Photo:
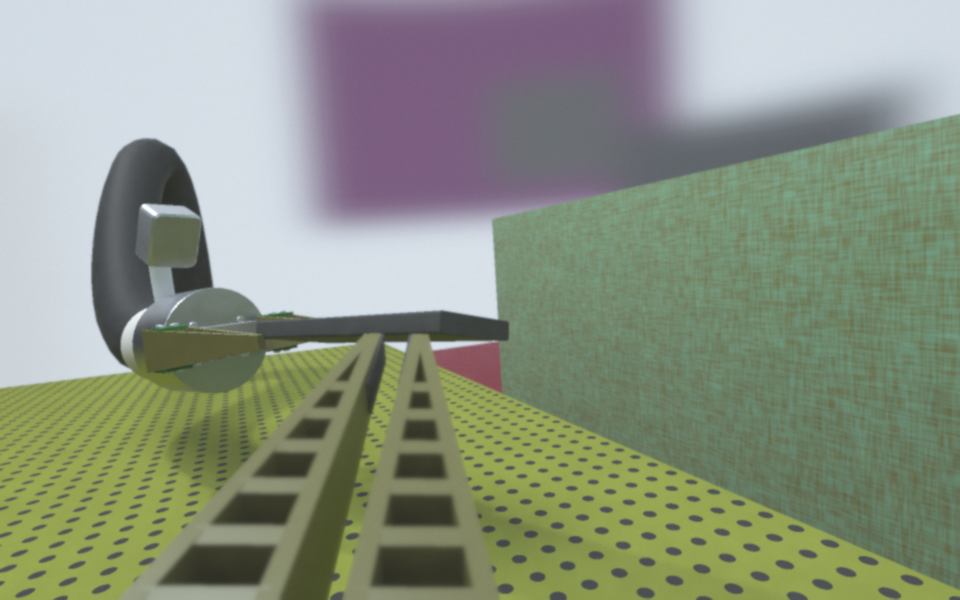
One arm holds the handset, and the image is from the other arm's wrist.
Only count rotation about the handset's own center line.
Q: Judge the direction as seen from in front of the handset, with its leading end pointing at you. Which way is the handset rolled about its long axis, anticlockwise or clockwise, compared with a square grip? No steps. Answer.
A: Clockwise
